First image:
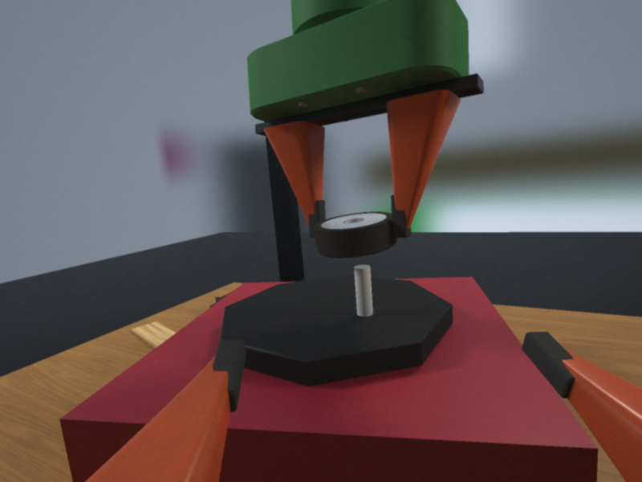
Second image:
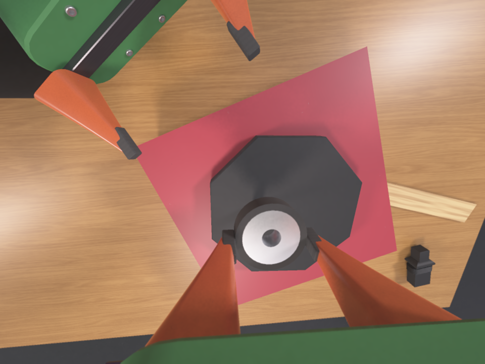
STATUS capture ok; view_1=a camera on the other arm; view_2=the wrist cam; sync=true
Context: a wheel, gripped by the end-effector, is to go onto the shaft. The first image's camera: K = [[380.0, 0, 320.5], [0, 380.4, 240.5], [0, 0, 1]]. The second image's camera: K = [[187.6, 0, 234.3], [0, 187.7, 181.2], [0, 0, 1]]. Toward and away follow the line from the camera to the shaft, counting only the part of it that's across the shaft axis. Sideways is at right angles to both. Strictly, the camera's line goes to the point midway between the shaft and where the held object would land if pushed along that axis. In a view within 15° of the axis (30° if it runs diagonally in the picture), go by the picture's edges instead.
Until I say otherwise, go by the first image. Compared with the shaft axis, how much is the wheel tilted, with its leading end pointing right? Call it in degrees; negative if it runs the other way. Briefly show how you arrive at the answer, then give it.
Leading end at (356, 245)
10 mm back along its center line: (354, 228)
If it were straight, that would be at (355, 227)
The difference has a component of 1.2 px left
At about 1.84 px/mm, that's 1.2 / 1.84 = 0.7 mm
Its tail end leans asin(0.7 / 10) = 4° that way, so its leading end points right
So: 4
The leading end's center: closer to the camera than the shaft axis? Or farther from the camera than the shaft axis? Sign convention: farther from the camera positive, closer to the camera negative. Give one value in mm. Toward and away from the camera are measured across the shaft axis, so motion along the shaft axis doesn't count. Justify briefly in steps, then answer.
The first image: leading end at (356, 245), shaft at (362, 266)
The second image: leading end at (266, 227), shaft at (262, 223)
Let g be the gap along the axis, d the offset away from the first image's camera, and s the offset to the right in the first image
s ≈ -2.1 mm
In the first image it looks 11.6 mm out along the axis: 0.97 g + 0.24 d = 11.6
In the second image it looks 3.7 mm out along the axis: 0.53 g + 0.84 d + 0.12 s = 3.7
Solving: g = 12.8 mm, d = -3.4 mm
So: -3.4
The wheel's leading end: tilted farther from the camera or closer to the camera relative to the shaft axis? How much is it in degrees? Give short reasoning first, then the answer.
If it were straight, the wheel would be seen about 79° from end-on
It's seen about 75° from end-on
Its tail end leans 79 - 75 = 4° closer to the camera, so its leading end points farther from the camera
So: 4 degrees farther
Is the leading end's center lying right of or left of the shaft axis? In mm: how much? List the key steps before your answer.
Leading end at (356, 245), shaft at (362, 266)
Gap along the axis ≈ 12.8 mm
Pushed straight on, it lands at (358, 268)
Its miss has a component of 3.8 px left
Scale that way ≈ 1.79 px/mm
Offset = 3.8 / 1.79 = 2.1 mm
So: 2.1 mm left
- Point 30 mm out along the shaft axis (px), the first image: (358, 213)
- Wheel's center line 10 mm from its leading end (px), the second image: (269, 234)
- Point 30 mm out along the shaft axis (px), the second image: (271, 249)
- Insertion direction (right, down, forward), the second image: [-0.04, -0.31, 0.95]
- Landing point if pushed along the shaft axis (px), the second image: (262, 218)
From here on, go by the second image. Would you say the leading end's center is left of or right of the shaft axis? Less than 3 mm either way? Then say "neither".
neither
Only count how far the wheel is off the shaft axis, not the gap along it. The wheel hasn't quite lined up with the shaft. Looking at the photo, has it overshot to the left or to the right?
It has overshot to the right.
